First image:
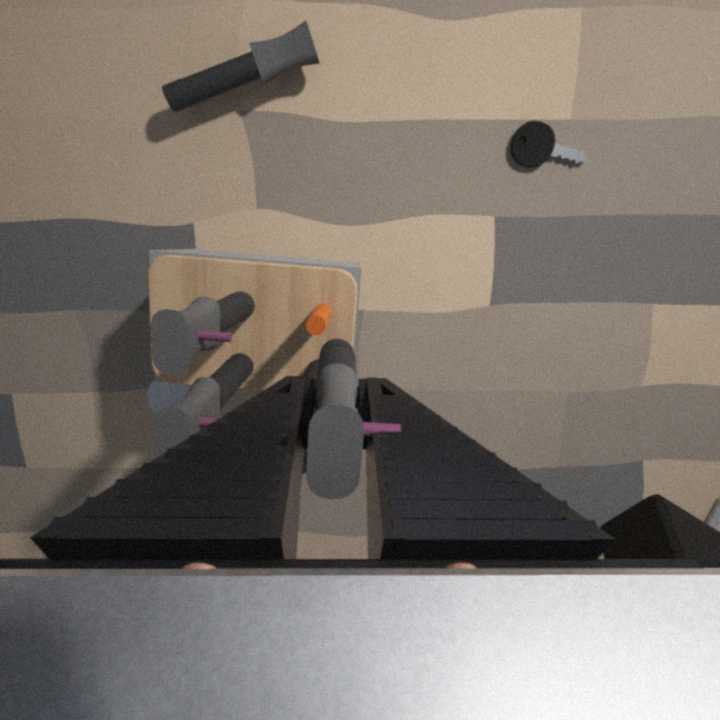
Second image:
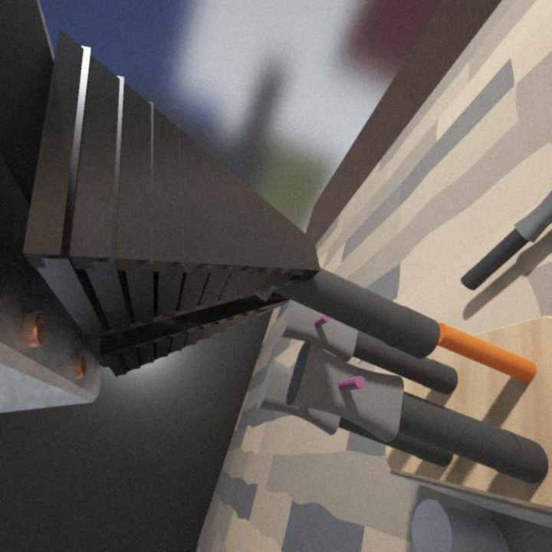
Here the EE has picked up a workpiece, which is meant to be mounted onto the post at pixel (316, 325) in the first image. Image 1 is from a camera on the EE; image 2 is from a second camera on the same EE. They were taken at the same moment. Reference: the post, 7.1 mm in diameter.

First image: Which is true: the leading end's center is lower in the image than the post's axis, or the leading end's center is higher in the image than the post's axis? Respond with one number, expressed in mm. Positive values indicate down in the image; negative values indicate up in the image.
8.2
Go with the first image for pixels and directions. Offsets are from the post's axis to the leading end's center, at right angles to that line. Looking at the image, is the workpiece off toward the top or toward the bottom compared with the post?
It's off toward the bottom of the image.
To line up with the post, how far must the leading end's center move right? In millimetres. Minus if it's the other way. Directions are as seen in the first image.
-7.6
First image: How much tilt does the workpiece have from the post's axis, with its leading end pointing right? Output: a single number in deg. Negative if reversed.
-2.1
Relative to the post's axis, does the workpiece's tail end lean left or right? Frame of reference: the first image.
right
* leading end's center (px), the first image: (337,355)
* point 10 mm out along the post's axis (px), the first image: (313,331)
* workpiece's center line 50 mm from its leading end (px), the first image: (335,407)
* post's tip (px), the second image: (437,333)
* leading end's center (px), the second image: (425,339)
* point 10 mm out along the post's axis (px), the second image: (409,321)
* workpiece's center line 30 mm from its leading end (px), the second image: (329,294)
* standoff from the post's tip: 9.8 mm
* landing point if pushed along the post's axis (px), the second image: (456,351)
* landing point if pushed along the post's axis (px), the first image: (338,348)
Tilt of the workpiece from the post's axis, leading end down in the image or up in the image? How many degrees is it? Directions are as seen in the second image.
down, 1.9 degrees
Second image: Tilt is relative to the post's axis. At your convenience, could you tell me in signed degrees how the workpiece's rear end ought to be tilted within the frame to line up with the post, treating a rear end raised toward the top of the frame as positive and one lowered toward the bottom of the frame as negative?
-1.9°
